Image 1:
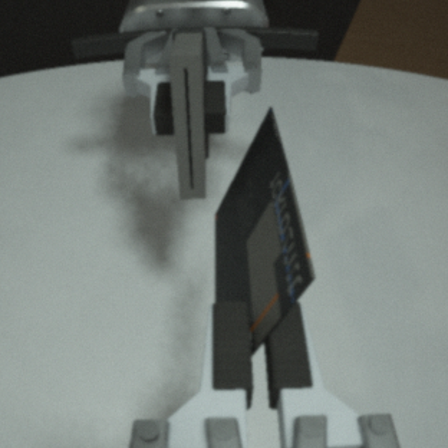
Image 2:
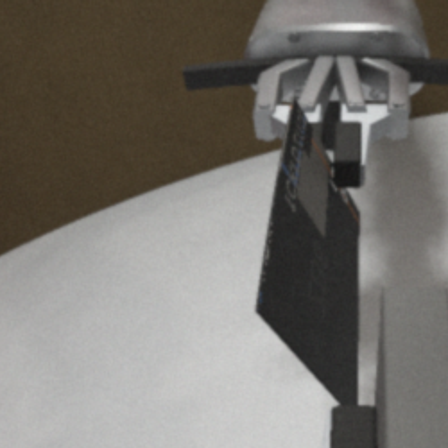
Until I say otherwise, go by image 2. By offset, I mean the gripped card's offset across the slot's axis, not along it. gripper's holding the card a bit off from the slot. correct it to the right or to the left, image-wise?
to the right
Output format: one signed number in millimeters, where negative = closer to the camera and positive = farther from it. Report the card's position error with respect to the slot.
10
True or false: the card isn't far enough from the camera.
False
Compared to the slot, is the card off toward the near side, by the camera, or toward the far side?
Toward the far side, 10 mm.
